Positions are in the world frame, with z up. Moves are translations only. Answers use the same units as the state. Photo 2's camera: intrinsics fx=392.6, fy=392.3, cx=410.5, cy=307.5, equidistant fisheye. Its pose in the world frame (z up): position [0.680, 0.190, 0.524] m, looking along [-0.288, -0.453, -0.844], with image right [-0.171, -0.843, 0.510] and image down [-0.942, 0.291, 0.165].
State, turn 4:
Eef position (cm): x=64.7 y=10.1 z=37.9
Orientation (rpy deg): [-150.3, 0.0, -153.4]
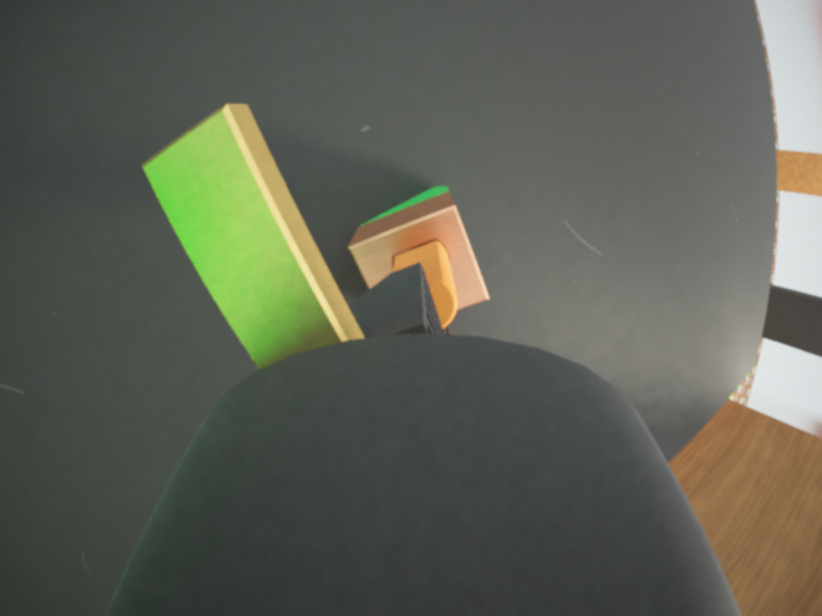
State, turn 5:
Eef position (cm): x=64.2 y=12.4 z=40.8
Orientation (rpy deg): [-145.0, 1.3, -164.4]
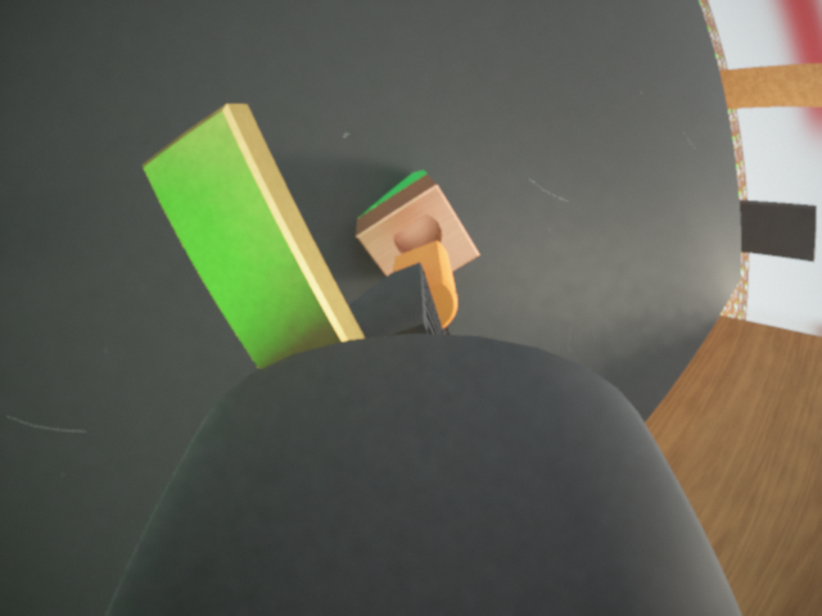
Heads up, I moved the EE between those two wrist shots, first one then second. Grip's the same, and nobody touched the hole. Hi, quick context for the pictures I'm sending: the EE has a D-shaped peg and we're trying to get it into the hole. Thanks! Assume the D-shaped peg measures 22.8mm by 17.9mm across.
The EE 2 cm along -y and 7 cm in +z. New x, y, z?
x=64.2 y=10.4 z=47.8

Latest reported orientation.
[-145.0, 1.3, -164.4]
